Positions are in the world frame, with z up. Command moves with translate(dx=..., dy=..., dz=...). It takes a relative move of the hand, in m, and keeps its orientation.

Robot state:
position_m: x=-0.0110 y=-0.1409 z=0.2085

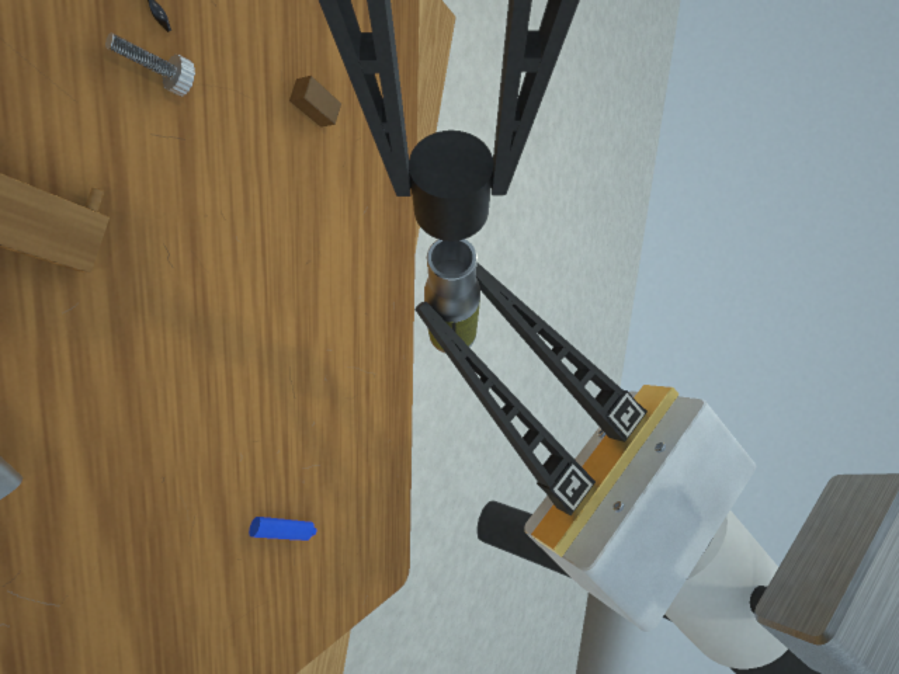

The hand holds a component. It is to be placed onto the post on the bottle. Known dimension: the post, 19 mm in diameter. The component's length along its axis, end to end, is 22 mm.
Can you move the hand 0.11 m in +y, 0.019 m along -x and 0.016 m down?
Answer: translate(dx=-0.0190, dy=0.1100, dz=-0.0160)
